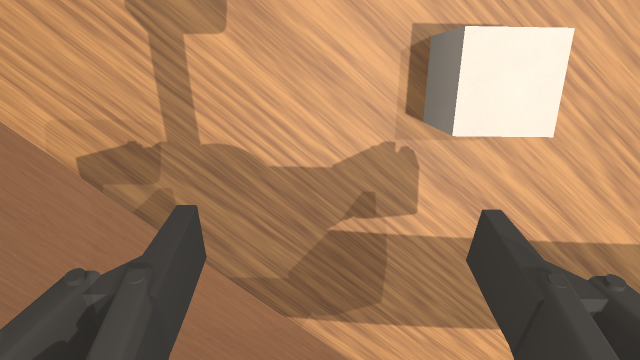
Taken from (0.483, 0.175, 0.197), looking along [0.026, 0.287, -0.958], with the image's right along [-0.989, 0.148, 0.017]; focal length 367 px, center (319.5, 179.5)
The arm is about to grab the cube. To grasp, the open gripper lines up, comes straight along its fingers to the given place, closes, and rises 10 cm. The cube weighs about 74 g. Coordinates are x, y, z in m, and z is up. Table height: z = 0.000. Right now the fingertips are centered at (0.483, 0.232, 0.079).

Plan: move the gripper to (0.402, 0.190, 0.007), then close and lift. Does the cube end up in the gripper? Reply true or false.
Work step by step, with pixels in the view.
Open fingertips: (382, 73) and (571, 77)
Their height above the table: 0.007 m
Way in: clear.
The fingers overlap it by 0.041 m from their tips.
Width at the pads: 0.043 m
Once gripped, the pads press on it head-on.
Weight: about 74 g
Center of mass: (487, 82)
The pads can hold that.
Answer: true
